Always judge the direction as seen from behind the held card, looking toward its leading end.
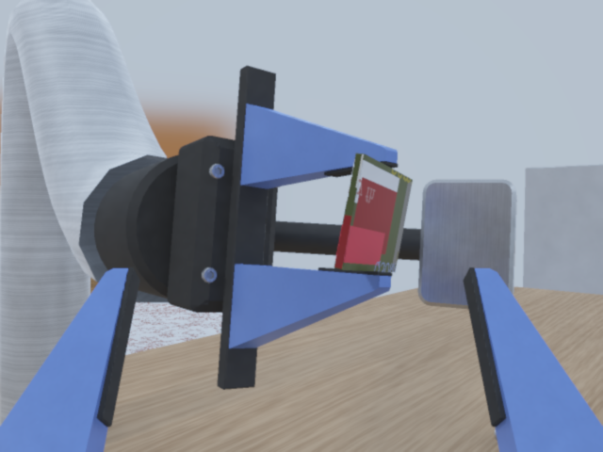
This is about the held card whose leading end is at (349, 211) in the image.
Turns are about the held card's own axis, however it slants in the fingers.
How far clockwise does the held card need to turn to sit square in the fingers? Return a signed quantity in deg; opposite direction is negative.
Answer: 8

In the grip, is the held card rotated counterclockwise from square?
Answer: Yes

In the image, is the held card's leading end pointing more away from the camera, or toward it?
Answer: Toward
